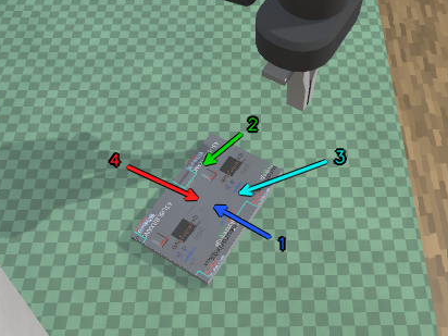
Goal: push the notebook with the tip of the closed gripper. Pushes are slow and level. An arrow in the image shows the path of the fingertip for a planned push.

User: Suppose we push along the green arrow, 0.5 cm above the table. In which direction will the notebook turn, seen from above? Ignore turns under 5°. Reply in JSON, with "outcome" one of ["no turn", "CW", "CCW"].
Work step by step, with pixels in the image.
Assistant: The push goes from (240, 134) to (205, 163).
In the image, it goes mostly left.
The center of mass is at (209, 203).
The push's line passes above the center of mass.
Pushing left, above the center of mass, turns it counterclockwise.
Answer: {"outcome": "CCW"}
